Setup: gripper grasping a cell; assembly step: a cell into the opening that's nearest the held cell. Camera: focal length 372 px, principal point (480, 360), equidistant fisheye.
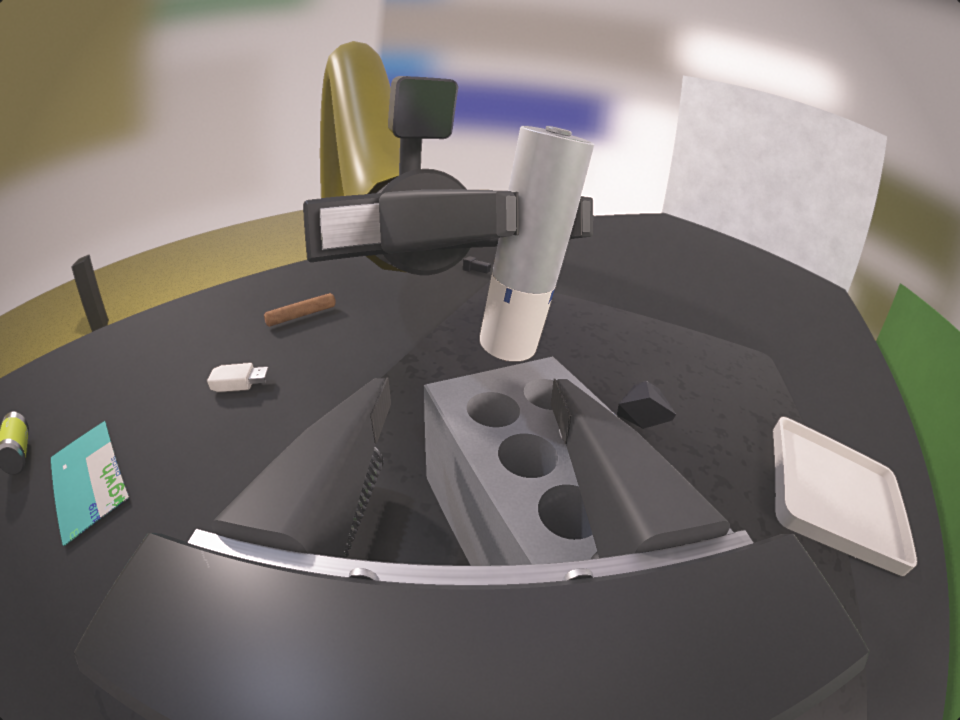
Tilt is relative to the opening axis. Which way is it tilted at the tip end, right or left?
left

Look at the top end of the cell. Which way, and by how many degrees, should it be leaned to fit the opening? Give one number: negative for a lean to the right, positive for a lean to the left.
+5°

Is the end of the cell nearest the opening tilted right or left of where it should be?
left

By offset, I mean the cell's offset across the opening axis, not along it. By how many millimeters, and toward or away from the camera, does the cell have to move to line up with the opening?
3.3 mm toward the camera.

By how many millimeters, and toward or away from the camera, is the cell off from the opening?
3.3 mm away from the camera.

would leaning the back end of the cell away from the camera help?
yes

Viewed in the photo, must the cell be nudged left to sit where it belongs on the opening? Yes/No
Yes

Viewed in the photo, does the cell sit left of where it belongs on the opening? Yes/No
No

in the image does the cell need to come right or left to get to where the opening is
left
